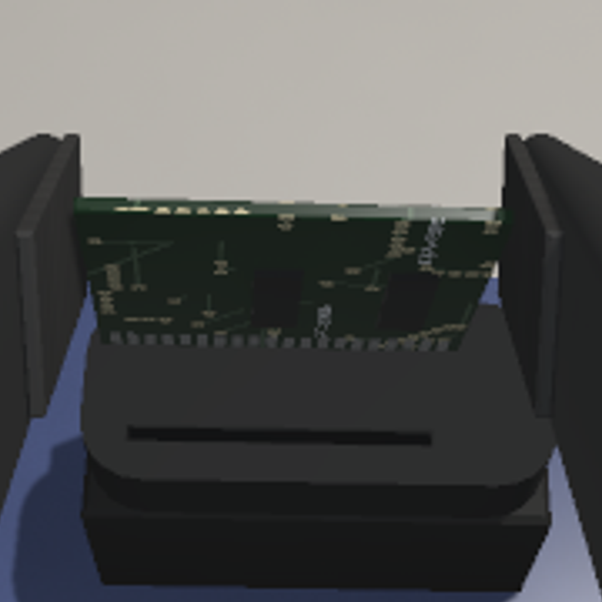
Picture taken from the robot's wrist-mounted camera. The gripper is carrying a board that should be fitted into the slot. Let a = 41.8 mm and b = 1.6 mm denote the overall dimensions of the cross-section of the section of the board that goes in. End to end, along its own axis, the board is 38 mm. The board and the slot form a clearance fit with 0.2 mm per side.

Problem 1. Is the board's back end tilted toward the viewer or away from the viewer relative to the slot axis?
Toward
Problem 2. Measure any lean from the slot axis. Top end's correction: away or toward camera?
away
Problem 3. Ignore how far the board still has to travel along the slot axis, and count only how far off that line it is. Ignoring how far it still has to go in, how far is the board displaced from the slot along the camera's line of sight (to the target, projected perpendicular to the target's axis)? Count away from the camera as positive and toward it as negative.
-2.8 mm
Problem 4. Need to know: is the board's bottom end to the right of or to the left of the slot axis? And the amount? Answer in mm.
0.0 mm
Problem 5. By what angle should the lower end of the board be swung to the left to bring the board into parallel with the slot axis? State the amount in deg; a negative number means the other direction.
-2
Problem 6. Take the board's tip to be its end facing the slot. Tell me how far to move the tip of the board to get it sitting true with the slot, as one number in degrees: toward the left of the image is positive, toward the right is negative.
-2°
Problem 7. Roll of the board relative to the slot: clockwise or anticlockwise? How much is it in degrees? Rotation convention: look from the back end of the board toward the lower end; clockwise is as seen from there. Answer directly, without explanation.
Anticlockwise, 1 degree
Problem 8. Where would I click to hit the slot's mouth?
(279, 435)
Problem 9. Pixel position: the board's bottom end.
(280, 341)
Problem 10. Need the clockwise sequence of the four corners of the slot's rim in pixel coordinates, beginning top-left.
(127, 426), (430, 432), (431, 444), (126, 439)
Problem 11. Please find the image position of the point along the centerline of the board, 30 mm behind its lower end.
(291, 242)
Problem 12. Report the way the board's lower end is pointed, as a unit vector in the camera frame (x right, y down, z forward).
[-0.05, 0.41, 0.91]
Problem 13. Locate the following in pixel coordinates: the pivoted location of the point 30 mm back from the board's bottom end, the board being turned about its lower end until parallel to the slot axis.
(282, 209)
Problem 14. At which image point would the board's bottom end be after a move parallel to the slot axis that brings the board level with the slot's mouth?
(278, 454)
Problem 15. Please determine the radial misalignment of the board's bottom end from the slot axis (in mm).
2.8 mm
